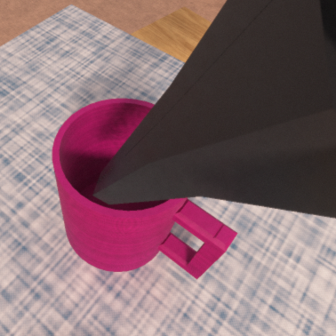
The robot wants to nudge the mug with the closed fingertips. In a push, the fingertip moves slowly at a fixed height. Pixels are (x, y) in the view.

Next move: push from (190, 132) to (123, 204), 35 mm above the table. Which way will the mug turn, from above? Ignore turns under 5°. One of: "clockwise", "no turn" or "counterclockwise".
no turn
